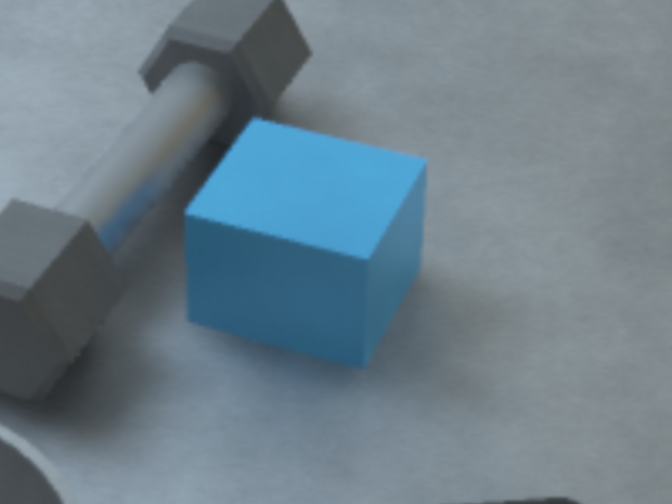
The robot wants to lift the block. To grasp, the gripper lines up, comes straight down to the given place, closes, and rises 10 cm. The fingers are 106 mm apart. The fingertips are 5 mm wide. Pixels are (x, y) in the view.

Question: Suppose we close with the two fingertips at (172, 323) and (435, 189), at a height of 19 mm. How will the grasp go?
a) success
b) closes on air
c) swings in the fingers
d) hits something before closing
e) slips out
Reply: a
